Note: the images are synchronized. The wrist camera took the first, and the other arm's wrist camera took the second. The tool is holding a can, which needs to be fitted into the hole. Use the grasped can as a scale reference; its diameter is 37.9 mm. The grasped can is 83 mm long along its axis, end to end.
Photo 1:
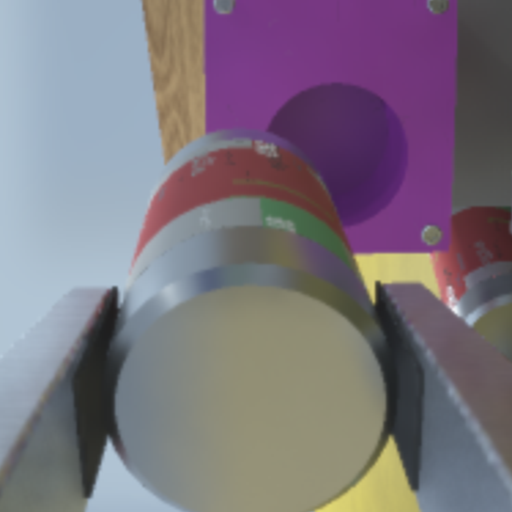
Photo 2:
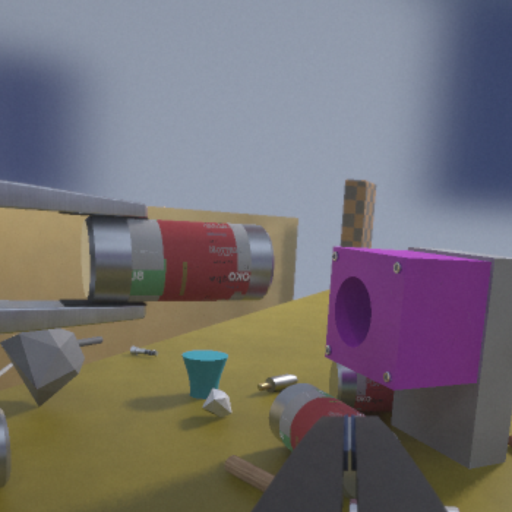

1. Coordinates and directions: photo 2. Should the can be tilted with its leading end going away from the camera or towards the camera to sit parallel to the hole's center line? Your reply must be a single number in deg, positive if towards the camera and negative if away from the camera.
-2
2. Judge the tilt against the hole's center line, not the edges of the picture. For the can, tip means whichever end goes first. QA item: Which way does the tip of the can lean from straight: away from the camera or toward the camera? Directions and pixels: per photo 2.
The tip leans 2° toward the camera.
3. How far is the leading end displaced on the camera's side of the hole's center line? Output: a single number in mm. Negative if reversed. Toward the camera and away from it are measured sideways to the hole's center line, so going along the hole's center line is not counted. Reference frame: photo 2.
+2.8
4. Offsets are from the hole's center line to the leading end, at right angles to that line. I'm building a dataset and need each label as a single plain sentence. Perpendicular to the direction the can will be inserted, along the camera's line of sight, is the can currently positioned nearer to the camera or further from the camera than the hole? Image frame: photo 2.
It is positioned nearer to the camera.
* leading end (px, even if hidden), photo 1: [239, 215]
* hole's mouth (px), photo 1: [335, 156]
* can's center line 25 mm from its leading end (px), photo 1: [242, 256]
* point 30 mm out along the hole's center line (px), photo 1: [348, 182]
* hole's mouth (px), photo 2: [352, 312]
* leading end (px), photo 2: [261, 263]
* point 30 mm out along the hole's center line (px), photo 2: [304, 312]
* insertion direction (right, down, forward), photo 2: [0.86, -0.03, 0.51]
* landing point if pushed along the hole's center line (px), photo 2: [355, 266]
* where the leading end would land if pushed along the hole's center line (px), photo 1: [240, 159]
